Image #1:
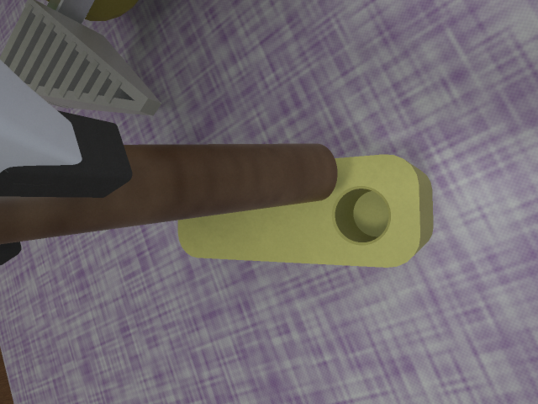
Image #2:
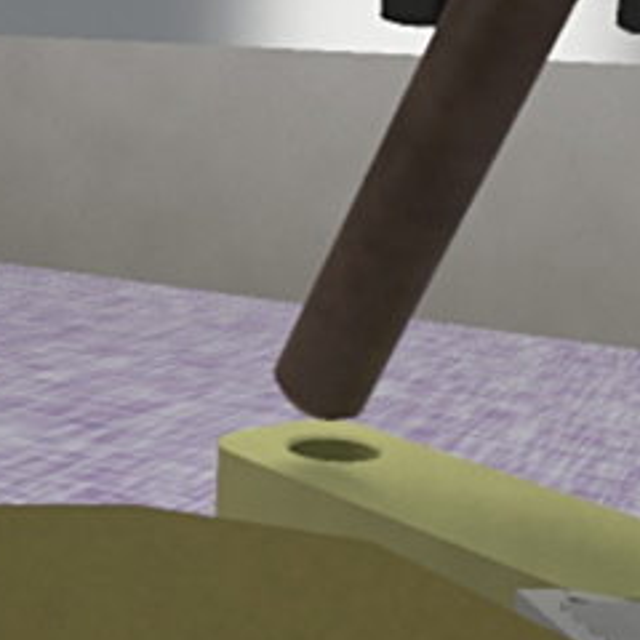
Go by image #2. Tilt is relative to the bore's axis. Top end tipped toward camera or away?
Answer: toward
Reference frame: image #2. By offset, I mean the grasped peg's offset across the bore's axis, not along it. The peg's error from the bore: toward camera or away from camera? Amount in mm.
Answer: Toward camera, 11.6 mm.
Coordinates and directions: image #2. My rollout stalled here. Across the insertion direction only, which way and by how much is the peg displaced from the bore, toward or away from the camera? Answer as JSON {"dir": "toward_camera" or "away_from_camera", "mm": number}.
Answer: {"dir": "toward_camera", "mm": 11.6}
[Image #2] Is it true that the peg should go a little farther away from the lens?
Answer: Yes
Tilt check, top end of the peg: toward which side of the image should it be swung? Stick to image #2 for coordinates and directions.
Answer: Left
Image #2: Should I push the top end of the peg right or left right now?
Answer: Left
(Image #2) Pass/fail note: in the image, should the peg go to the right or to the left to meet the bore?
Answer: To the right
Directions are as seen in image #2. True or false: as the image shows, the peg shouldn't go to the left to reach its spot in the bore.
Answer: True
